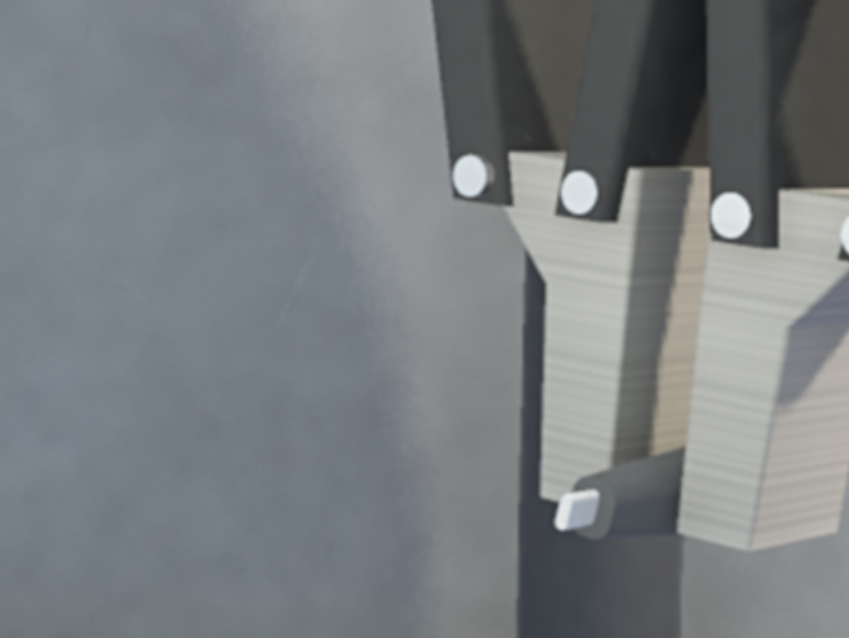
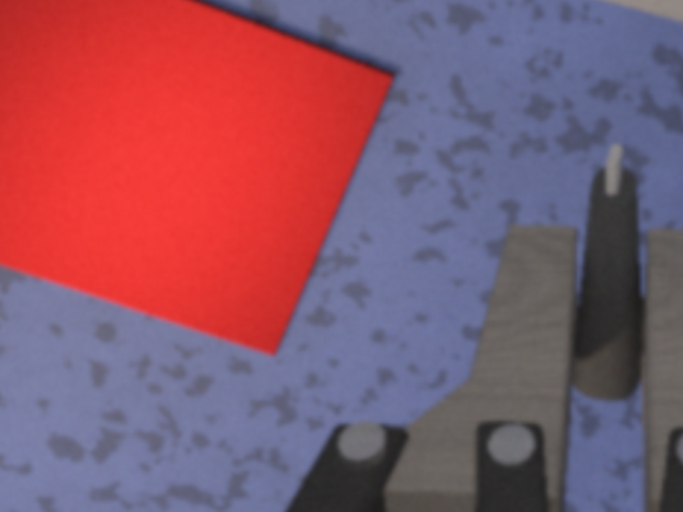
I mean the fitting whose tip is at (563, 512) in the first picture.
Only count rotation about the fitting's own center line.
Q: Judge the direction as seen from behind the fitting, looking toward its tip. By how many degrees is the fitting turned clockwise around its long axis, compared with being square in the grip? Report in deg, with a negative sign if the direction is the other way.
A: -10
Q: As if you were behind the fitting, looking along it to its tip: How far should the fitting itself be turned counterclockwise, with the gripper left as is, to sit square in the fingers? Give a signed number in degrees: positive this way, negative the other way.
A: -10
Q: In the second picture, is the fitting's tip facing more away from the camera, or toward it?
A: Toward
